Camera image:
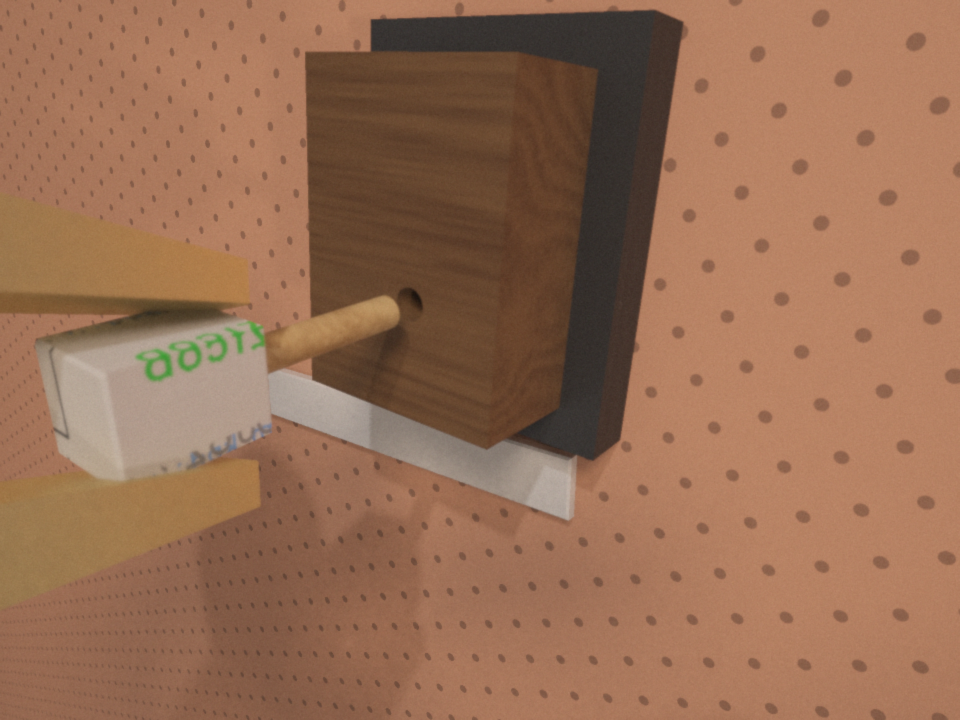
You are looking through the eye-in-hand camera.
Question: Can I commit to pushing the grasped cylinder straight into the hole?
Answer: No. Tilt the grasped cylinder's back end 3.2° toward the top of the picture, pivoting on its leading end. Then slide it straight in.
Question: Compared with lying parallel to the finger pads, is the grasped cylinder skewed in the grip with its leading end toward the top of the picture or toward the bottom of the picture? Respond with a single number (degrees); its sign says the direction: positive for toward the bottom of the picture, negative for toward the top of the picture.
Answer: -15.5
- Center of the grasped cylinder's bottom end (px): x=386, y=311
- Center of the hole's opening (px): x=409, y=304
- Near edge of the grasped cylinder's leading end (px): x=398, y=308
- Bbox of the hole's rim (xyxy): [396, 287, 422, 321]
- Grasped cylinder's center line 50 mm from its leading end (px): x=114, y=405
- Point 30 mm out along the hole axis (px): x=279, y=338
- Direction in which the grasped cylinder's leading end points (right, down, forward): [0.58, -0.29, 0.76]
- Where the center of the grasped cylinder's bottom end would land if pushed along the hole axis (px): x=409, y=305
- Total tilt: 3.2°
